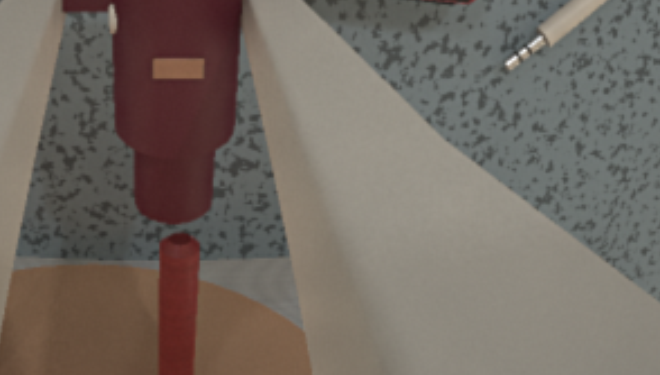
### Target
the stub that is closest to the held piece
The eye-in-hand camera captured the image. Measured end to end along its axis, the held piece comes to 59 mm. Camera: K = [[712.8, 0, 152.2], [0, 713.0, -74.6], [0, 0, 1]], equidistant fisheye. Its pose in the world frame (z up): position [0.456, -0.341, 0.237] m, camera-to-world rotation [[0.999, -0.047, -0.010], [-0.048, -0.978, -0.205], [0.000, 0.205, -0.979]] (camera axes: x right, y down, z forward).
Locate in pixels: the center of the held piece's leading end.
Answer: (173, 199)

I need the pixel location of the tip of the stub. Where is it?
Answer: (179, 238)

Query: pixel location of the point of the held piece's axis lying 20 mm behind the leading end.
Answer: (174, 115)

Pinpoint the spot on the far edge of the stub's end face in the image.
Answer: (180, 232)

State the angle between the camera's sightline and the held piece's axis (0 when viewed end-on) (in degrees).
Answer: 50

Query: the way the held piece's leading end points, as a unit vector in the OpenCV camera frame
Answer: [0.00, 0.95, 0.31]

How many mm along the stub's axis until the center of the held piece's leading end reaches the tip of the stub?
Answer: 8.6 mm

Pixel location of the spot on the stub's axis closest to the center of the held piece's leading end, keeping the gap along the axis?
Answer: (180, 203)

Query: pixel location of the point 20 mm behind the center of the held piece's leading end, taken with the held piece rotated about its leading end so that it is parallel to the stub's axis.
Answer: (175, 109)

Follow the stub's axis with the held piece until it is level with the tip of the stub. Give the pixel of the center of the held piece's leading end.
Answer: (172, 234)

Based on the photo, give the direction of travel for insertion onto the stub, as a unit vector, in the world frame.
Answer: [-0.05, -1.00, 0.00]

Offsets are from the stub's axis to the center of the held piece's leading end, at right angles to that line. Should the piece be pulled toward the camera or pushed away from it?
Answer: pulled

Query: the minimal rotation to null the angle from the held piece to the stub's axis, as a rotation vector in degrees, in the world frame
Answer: [-6, 0, 0]

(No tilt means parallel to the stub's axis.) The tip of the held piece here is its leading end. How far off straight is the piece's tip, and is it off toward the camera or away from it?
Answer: 6°, away from the camera

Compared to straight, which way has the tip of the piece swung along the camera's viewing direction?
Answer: Away from the camera

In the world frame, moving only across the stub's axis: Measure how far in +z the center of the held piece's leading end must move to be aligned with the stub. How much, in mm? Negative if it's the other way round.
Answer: 1.4

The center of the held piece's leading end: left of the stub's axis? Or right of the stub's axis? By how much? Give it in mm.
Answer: 1.5 mm left

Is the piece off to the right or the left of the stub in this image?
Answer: The left

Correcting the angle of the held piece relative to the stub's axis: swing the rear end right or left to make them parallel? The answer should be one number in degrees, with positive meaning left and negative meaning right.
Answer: 0
